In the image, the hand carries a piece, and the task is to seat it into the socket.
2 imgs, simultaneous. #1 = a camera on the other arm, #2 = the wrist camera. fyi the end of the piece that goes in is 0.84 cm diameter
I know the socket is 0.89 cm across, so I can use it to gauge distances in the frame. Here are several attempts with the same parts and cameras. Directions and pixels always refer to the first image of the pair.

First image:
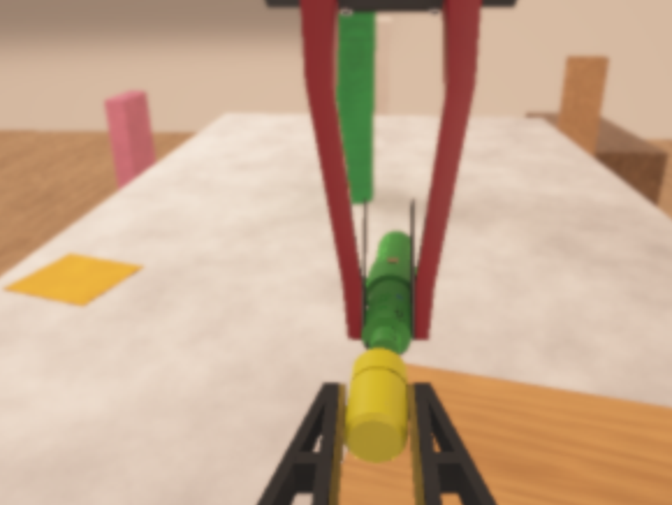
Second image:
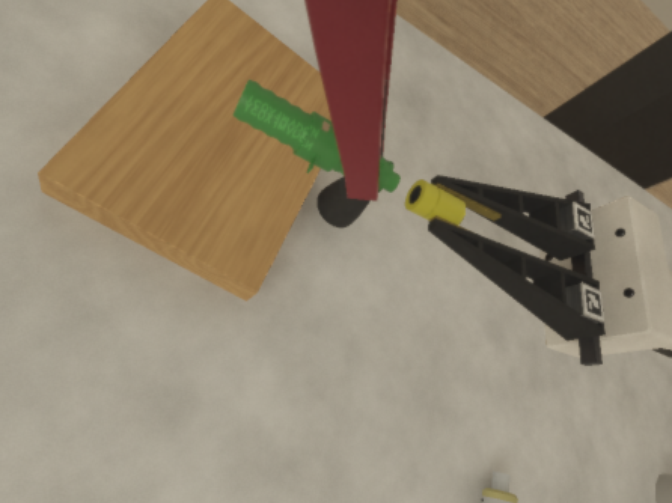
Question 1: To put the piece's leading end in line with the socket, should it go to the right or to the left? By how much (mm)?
Left, 1 mm

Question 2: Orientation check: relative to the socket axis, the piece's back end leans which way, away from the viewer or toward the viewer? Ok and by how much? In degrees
0 degrees

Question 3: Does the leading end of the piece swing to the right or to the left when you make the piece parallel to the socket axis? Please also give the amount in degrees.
Right, 2 degrees

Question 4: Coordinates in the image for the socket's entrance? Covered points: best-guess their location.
(379, 371)

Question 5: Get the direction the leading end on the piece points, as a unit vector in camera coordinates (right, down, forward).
[-0.08, 0.35, -0.93]

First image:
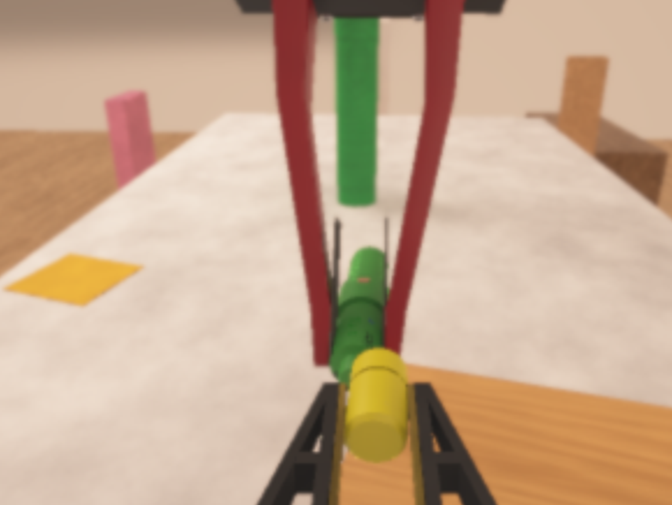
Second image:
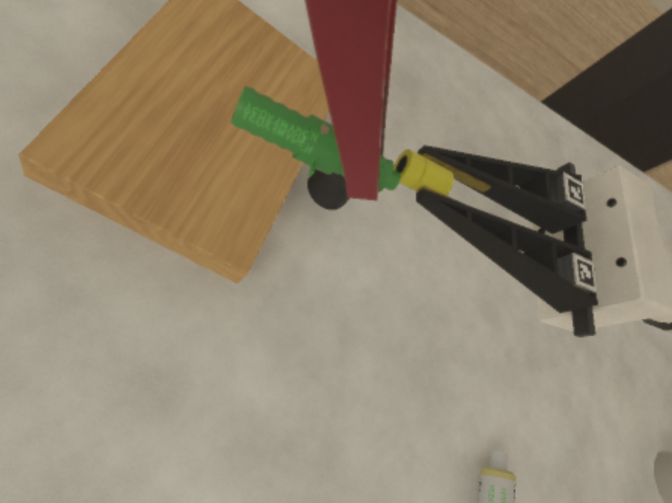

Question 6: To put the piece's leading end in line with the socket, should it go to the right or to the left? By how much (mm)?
Right, 7 mm

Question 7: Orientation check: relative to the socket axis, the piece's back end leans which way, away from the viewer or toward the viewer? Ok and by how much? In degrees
0 degrees

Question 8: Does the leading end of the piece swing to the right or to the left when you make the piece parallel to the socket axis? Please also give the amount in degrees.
0 degrees

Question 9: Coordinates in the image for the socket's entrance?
(379, 371)

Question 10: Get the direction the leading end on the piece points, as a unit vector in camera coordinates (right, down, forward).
[-0.05, 0.35, -0.94]

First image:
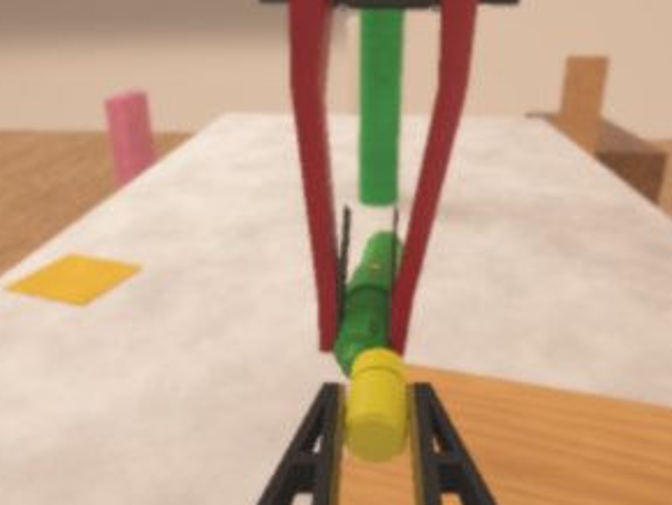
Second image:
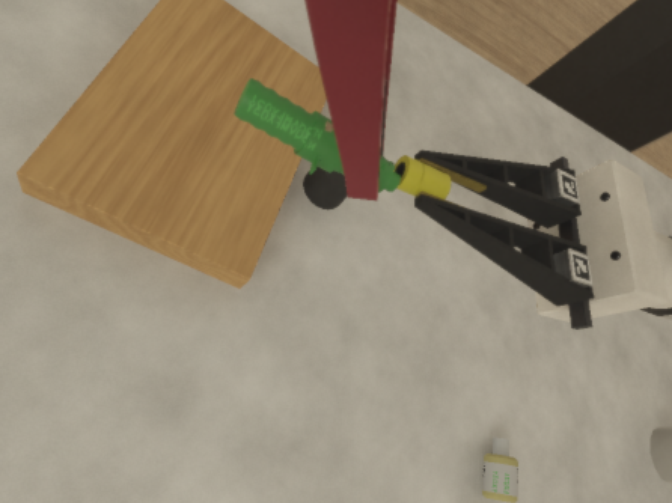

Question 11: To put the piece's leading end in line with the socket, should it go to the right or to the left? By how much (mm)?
Right, 6 mm

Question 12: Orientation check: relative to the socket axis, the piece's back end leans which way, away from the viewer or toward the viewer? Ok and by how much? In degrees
Toward, 4 degrees

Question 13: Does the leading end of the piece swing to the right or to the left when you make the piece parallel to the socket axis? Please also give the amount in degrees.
Right, 4 degrees

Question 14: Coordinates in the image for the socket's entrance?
(379, 371)

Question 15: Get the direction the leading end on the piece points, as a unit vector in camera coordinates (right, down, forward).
[-0.13, 0.40, -0.91]

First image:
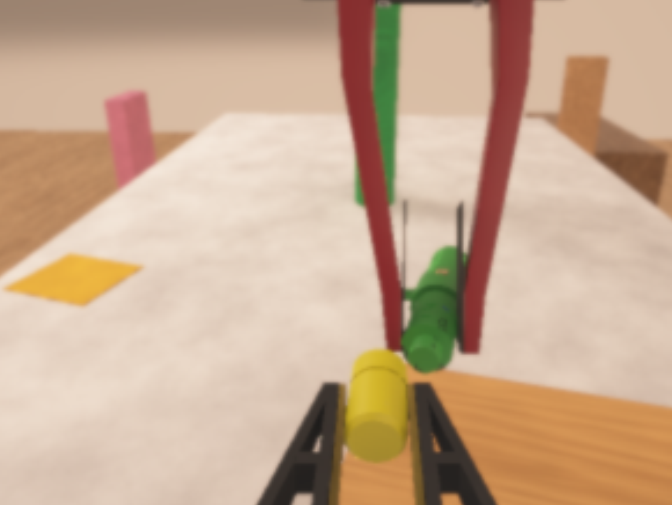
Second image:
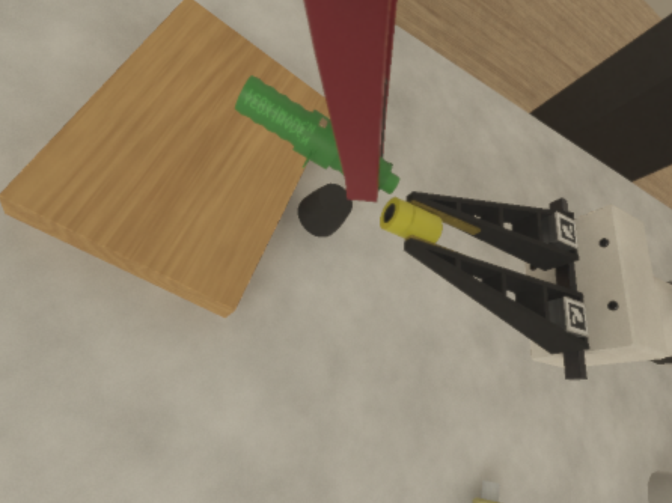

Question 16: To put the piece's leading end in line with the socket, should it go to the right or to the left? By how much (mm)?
Left, 12 mm

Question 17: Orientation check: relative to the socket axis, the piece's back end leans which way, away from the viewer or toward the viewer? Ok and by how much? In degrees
Away, 5 degrees

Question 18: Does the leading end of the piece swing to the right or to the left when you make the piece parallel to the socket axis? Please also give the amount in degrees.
Right, 11 degrees

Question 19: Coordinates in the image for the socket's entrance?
(379, 371)

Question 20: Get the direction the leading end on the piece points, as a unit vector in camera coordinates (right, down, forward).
[-0.24, 0.26, -0.94]

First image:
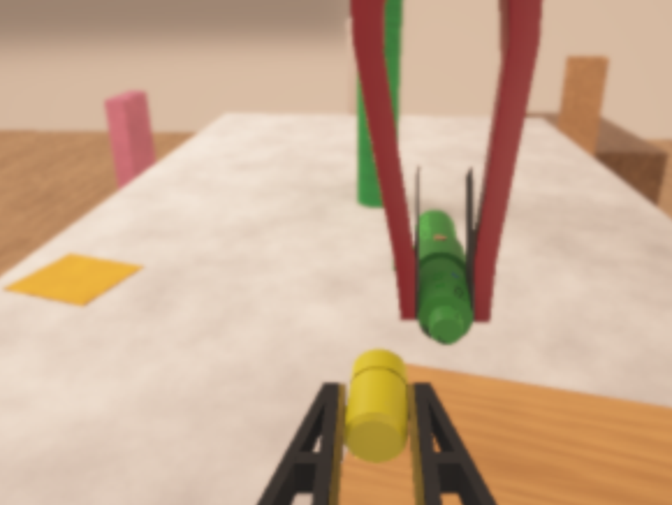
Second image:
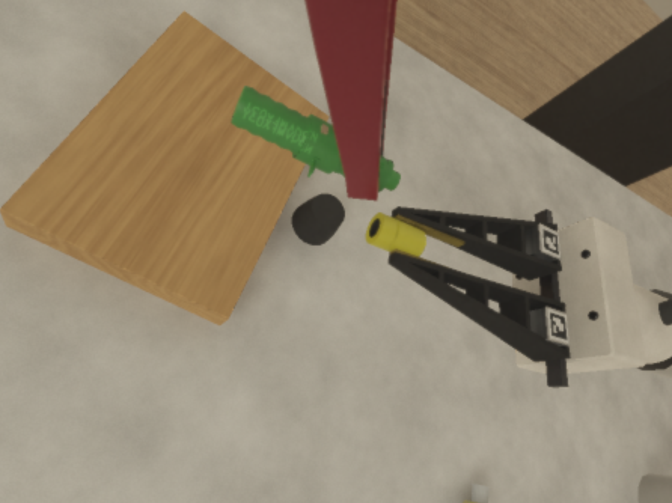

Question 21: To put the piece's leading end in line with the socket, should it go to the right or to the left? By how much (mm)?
Left, 18 mm

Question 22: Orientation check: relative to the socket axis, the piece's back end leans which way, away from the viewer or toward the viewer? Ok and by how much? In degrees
0 degrees

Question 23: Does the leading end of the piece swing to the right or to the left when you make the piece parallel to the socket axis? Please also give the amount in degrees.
0 degrees

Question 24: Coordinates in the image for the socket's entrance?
(379, 371)

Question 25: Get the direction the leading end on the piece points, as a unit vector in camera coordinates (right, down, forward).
[-0.05, 0.34, -0.94]

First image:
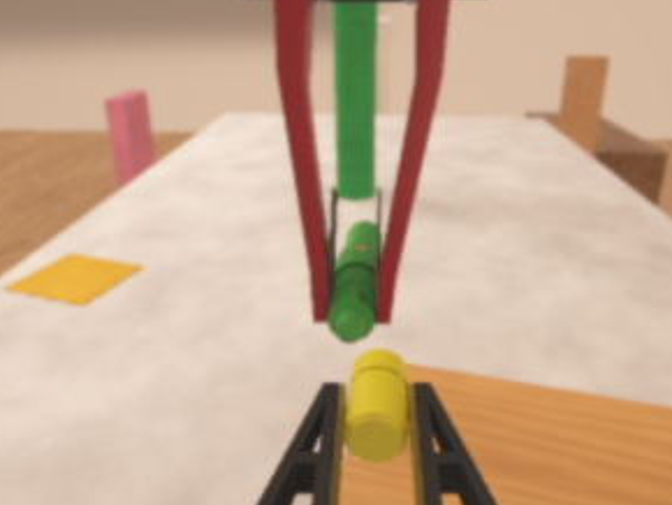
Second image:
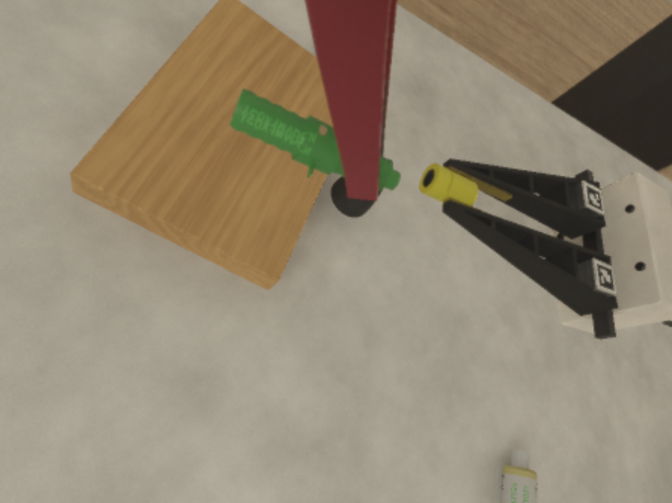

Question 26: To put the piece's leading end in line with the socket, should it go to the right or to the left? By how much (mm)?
Right, 10 mm

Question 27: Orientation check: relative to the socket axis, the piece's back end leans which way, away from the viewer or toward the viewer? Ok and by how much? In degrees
0 degrees

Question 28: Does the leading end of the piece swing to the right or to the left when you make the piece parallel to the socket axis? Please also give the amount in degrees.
0 degrees

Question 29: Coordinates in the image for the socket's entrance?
(379, 371)

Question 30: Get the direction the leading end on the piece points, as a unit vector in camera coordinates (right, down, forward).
[-0.05, 0.35, -0.94]
